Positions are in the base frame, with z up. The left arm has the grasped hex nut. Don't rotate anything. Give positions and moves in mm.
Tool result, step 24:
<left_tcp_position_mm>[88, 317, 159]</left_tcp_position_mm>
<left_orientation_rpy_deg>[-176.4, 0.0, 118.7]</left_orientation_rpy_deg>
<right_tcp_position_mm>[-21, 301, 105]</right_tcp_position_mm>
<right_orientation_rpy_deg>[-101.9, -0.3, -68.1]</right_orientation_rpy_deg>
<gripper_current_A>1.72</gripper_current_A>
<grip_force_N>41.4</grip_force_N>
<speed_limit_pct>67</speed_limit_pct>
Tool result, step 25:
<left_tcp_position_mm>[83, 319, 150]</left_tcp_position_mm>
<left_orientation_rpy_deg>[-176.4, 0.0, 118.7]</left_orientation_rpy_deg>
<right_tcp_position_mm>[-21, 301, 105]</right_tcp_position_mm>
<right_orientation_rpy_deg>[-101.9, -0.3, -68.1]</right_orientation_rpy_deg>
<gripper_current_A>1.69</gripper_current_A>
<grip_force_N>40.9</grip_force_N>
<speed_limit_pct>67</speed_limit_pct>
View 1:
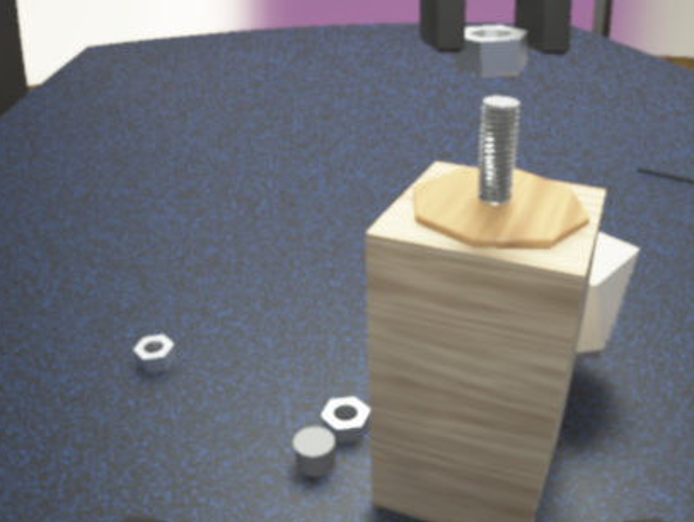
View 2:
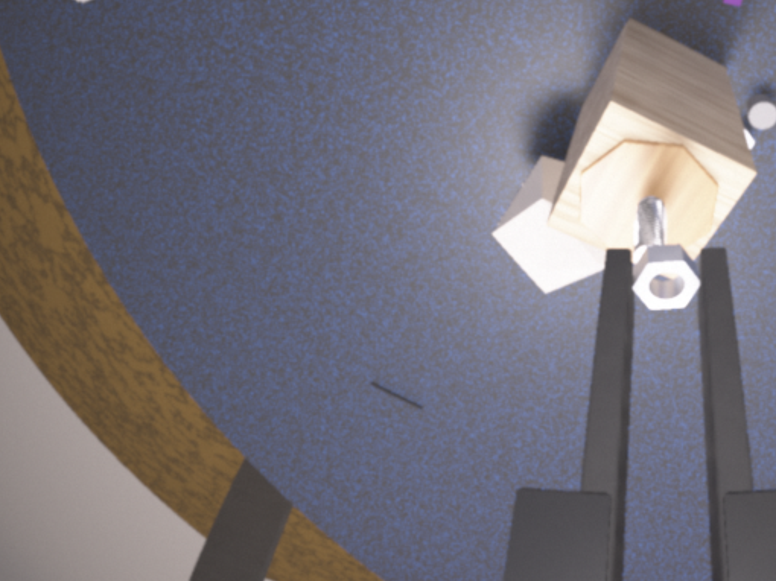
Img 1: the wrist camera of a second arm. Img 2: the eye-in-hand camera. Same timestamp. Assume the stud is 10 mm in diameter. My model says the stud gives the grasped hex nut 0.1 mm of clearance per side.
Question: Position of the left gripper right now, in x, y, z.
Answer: [83, 319, 150]
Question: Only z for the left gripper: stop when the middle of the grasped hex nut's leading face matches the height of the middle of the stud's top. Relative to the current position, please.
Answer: [0, 0, -10]
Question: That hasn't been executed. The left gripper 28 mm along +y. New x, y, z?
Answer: [83, 347, 150]
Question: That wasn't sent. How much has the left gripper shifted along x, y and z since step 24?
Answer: [-5, 2, -9]
